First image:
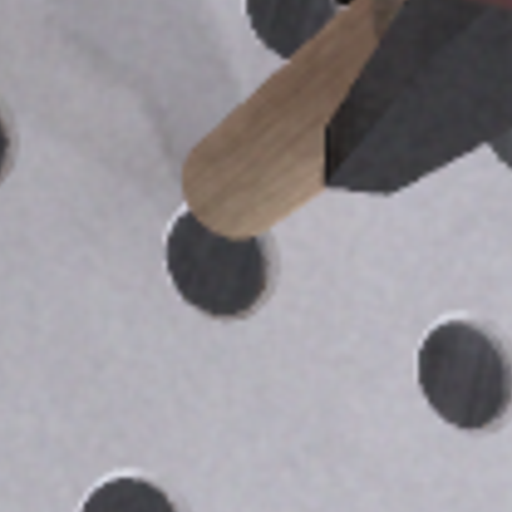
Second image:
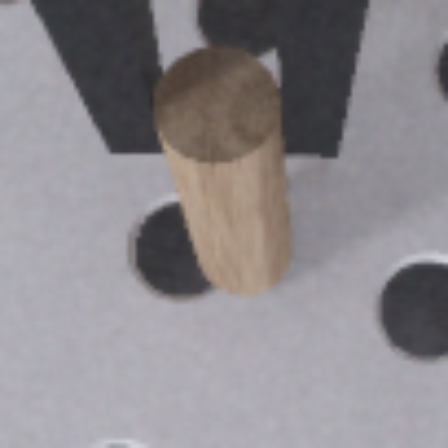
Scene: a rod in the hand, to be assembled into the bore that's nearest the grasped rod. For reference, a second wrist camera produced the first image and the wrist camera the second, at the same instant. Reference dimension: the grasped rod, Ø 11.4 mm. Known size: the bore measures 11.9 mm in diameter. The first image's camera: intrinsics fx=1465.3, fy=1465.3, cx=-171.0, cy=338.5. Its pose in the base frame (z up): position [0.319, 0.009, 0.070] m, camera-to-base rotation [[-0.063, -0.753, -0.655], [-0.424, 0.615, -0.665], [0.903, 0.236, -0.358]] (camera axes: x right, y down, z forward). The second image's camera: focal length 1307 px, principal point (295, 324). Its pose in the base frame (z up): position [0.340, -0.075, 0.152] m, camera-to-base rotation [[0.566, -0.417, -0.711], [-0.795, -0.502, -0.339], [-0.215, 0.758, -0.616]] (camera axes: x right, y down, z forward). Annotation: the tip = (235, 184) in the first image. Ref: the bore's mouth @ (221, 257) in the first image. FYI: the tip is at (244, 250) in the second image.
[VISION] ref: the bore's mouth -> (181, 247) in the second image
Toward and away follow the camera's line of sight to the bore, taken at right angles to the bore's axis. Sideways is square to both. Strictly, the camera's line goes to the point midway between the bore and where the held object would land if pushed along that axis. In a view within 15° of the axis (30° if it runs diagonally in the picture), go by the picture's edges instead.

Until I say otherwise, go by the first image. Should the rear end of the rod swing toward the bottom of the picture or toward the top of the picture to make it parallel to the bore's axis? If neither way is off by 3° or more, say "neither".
down

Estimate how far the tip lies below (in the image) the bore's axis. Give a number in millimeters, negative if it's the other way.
-6.0

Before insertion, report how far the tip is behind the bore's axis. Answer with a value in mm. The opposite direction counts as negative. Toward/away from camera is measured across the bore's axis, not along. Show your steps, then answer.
Tip at (235, 184), bore at (221, 257)
Gap along the axis ≈ 1.0 mm
Pushed straight in, it lands at (230, 187)
Its miss has a component of 40.3 px away from the viewer
Scale that way ≈ 8.41 px/mm
Offset = 40.3 / 8.41 = 4.8 mm
So: 4.8

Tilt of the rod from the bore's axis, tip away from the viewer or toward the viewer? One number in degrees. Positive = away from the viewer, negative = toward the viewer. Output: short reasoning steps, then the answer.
If it were straight, the rod would be seen about 34° from end-on
It's seen about 28° from end-on
Its rear end leans 34 - 28 = 6° toward the viewer, so its tip points away from the viewer
So: 6

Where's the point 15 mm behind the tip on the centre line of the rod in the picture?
(296, 136)

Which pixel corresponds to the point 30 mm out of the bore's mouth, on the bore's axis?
(404, 170)

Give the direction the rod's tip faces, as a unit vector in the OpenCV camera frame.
[-0.11, 0.20, 0.97]

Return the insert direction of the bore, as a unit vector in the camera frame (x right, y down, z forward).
[-0.25, 0.19, 0.95]

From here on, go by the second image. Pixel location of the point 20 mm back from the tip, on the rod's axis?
(233, 190)

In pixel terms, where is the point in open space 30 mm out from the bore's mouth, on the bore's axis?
(150, 192)

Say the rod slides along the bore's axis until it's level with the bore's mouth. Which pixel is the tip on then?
(245, 251)

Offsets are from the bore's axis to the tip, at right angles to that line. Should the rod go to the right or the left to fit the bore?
It should go to the left.

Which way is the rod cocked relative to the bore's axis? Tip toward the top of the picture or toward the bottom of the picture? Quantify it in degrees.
down, 8°
